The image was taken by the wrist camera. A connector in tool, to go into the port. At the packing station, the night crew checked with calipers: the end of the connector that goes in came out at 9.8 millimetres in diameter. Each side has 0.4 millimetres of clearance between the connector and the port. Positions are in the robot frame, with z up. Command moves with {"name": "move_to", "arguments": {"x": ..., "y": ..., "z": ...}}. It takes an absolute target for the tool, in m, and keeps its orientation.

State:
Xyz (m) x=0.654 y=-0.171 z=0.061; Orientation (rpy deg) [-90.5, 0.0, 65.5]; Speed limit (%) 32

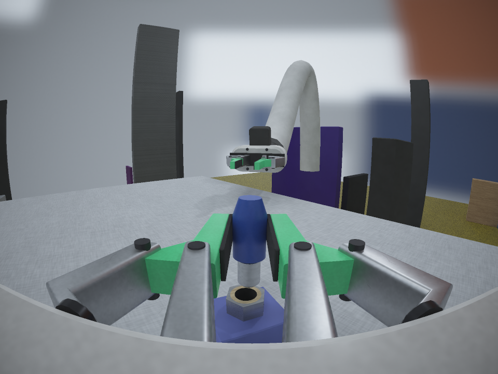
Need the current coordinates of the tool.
x=0.654 y=-0.171 z=0.061
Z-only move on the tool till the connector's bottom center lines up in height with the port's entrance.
{"name": "move_to", "arguments": {"x": 0.654, "y": -0.171, "z": 0.052}}
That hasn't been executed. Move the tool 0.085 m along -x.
{"name": "move_to", "arguments": {"x": 0.569, "y": -0.171, "z": 0.061}}
